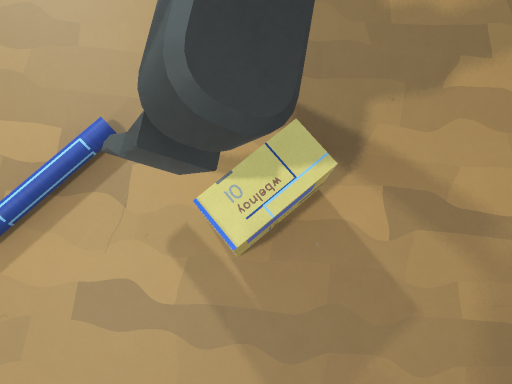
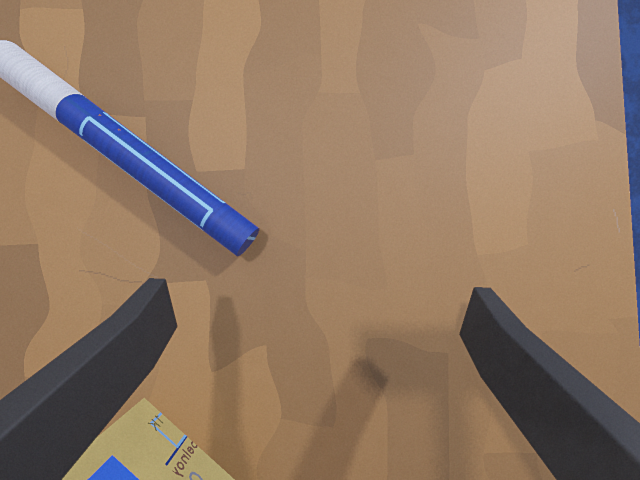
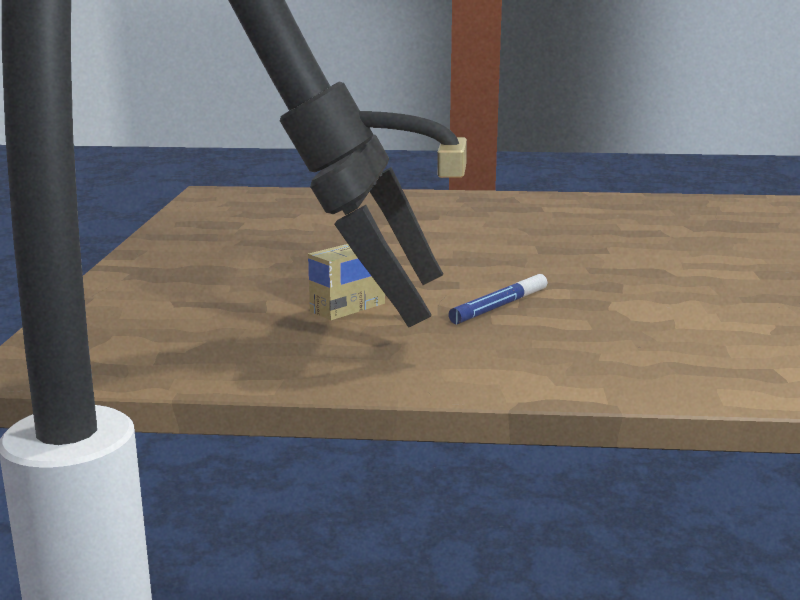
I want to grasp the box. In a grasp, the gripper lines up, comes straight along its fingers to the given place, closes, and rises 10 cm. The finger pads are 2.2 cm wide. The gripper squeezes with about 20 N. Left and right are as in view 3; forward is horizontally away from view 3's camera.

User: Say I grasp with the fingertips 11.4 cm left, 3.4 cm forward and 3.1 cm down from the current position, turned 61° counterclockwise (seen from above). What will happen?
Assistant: A finger hits the table on the way in.
